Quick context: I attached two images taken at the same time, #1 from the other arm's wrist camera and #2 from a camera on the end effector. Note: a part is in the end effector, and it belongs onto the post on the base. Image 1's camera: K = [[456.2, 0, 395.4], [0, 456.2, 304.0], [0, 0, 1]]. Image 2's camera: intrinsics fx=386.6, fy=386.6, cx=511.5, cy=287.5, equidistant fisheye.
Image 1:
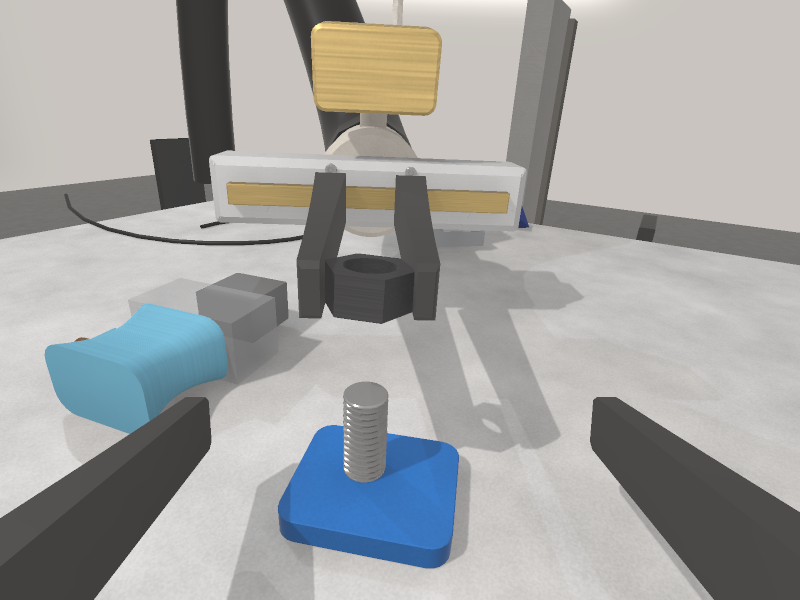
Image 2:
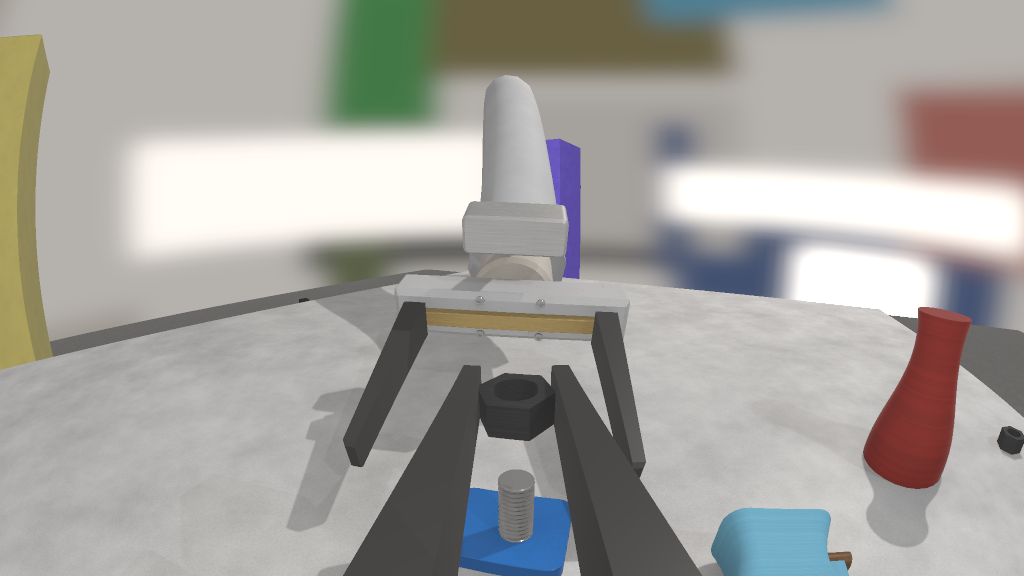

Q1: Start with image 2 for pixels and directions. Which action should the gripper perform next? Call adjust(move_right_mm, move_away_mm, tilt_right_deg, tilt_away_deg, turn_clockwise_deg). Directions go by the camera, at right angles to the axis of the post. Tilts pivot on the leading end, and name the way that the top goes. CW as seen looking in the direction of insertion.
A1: adjust(0.0, 2.4, 2, 3, 0)

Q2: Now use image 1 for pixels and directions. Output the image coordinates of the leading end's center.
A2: (367, 306)

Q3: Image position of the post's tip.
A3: (365, 393)

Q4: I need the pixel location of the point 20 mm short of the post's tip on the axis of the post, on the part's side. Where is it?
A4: (367, 323)

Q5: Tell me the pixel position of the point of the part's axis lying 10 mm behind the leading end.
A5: (370, 266)

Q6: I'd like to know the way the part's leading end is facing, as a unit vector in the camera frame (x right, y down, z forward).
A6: [-0.08, 0.93, 0.35]

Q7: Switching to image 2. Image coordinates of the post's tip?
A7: (516, 479)

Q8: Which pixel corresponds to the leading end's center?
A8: (516, 420)

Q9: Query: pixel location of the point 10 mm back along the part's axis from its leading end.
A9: (515, 390)

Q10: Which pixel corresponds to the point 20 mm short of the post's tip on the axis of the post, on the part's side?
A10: (516, 426)

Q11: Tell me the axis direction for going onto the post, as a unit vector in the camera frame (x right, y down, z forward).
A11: [0.00, 0.98, 0.17]

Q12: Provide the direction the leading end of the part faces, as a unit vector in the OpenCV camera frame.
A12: [0.04, 0.97, 0.23]

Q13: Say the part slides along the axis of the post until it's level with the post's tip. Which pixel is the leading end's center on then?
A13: (516, 483)

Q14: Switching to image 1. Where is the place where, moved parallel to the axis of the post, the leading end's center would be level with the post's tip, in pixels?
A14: (366, 387)

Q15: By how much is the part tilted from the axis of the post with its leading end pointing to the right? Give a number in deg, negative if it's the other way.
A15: -2
